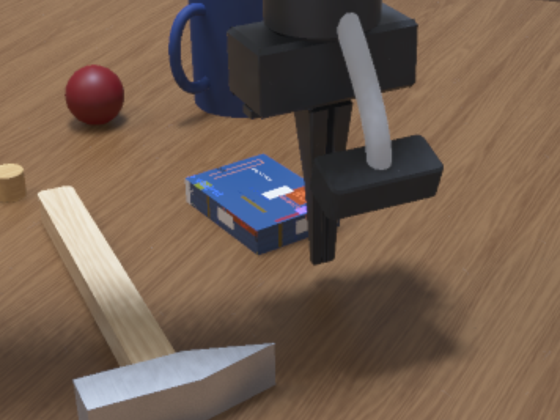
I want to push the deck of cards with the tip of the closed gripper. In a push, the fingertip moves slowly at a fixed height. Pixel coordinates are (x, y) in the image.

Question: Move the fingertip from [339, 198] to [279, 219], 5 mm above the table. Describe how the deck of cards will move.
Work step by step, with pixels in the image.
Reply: In the image, it goes mostly left.
The center of mass is at [260, 201]. Projected to the push's height, it's at [260, 207].
The push's line passes below the center of mass.
Pushing left, below the center of mass, turns it clockwise.
Answer: It slides, and turns clockwise by about 30° (seen from above).
